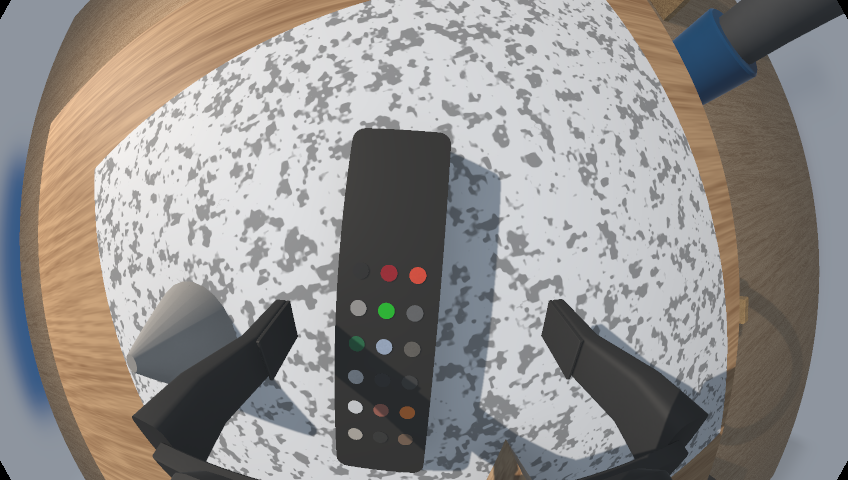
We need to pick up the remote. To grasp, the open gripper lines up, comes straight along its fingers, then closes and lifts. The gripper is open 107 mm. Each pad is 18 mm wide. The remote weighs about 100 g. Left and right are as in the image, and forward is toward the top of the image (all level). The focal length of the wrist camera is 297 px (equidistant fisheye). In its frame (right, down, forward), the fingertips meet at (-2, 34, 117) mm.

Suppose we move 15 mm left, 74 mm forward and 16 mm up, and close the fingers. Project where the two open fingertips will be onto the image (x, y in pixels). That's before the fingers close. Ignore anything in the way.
(252, 140) and (520, 133)

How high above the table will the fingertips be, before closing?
38 mm

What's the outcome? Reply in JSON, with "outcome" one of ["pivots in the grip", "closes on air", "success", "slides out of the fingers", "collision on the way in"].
{"outcome": "closes on air"}
